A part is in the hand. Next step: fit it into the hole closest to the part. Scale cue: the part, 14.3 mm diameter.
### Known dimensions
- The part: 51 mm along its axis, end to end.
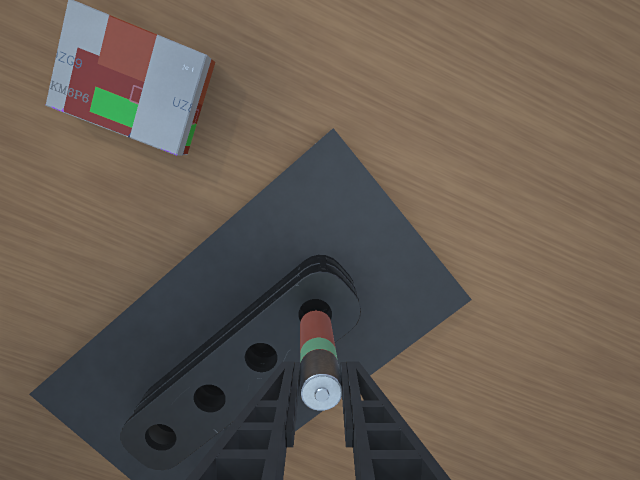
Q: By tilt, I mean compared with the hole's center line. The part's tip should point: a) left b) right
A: b

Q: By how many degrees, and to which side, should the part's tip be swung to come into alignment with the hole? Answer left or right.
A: 1.9 degrees, right

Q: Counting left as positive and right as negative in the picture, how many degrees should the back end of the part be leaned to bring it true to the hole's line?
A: 1.9°
